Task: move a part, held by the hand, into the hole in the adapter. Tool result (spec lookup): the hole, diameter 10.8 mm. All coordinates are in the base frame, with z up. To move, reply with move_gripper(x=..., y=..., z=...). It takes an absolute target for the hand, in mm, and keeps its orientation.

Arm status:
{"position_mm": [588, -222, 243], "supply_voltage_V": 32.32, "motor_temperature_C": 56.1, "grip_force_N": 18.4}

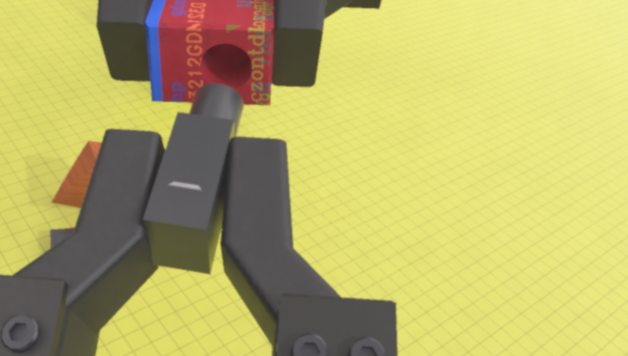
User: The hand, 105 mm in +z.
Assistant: move_gripper(x=588, y=-222, z=348)
